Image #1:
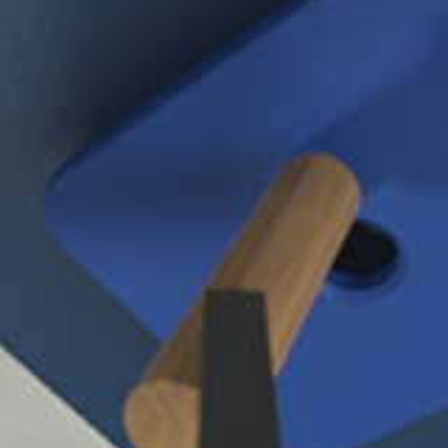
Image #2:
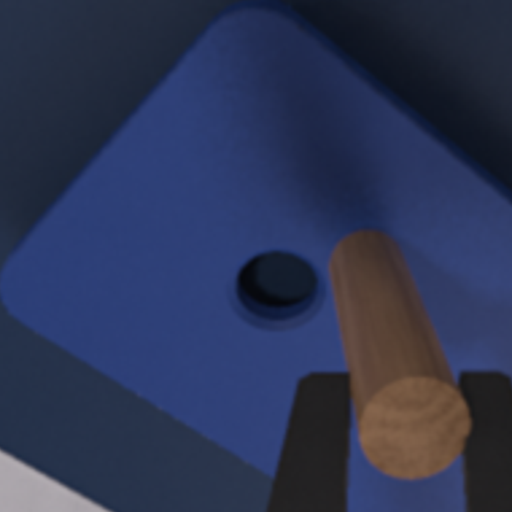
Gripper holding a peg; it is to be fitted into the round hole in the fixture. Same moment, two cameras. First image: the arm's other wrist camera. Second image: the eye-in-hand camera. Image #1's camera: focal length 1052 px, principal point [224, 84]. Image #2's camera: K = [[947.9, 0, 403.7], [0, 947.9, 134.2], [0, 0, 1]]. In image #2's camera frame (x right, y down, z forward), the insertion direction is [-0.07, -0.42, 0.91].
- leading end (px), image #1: [317, 191]
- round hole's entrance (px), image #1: [352, 261]
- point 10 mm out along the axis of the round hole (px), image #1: [348, 316]
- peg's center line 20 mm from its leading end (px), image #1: [262, 286]
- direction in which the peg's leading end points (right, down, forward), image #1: [0.35, -0.38, 0.86]
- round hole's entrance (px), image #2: [276, 290]
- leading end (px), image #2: [367, 266]
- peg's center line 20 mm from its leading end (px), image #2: [385, 328]
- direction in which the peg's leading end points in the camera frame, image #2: [-0.14, -0.21, 0.97]
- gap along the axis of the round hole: 4 mm
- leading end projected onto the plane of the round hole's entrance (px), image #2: [366, 250]
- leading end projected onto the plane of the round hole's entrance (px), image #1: [320, 172]
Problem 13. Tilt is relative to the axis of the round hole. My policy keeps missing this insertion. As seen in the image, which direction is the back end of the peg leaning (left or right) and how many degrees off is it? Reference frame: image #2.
Right, 4 degrees
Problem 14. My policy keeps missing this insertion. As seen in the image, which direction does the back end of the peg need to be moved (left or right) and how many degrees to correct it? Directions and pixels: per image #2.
Left, 4 degrees
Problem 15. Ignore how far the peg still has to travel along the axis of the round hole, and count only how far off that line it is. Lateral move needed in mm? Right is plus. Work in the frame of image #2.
-12 mm
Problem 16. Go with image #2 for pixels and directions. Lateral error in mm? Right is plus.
12 mm
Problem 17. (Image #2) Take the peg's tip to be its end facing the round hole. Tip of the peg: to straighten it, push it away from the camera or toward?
Toward
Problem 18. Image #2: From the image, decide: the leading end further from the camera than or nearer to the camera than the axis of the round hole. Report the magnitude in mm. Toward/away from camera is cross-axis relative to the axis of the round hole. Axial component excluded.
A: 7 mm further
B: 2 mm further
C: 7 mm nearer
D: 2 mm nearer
C
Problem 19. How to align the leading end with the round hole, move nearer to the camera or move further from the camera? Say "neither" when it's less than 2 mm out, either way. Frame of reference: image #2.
further
